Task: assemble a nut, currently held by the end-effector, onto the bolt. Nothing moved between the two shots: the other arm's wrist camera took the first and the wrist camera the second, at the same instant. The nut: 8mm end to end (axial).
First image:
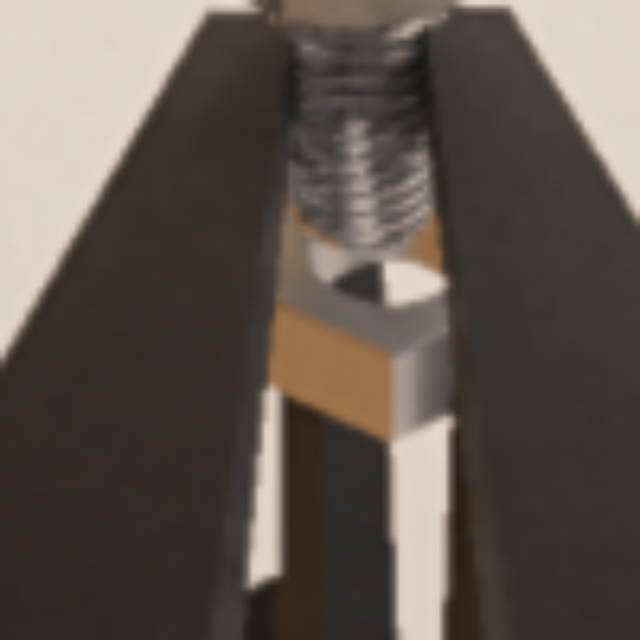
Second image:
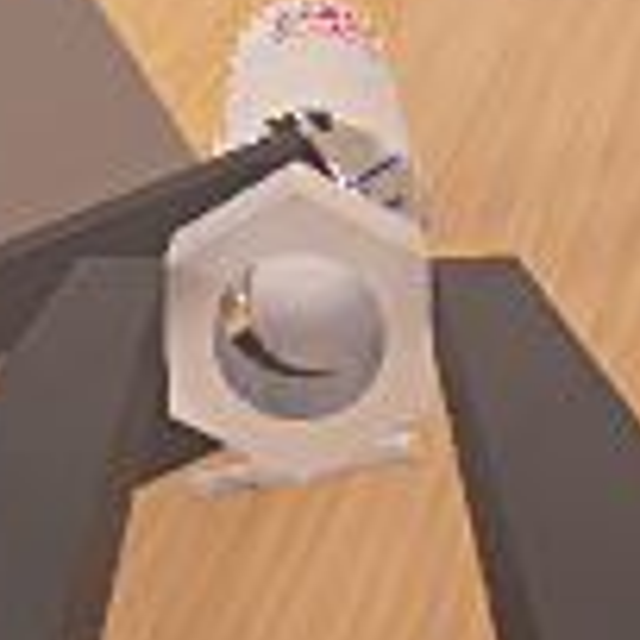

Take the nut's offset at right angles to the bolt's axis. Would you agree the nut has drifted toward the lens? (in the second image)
Yes
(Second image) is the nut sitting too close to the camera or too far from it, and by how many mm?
too close to the camera, 1 mm
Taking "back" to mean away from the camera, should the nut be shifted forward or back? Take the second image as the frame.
back
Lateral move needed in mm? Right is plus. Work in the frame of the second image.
1 mm
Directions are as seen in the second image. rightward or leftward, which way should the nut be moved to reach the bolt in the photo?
rightward
